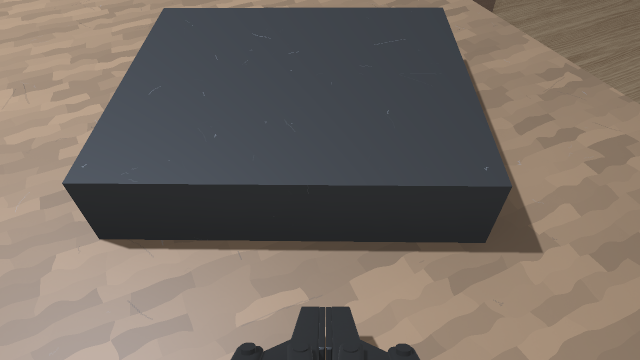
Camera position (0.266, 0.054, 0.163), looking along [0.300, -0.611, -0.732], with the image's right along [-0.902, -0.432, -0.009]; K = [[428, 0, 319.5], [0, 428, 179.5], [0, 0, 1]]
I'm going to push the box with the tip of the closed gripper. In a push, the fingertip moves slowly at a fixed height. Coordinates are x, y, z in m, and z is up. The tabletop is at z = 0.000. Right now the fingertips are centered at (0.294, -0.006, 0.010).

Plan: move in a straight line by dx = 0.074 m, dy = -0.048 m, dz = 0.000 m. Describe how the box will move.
It slides, and turns clockwise by about 15° (seen from above).
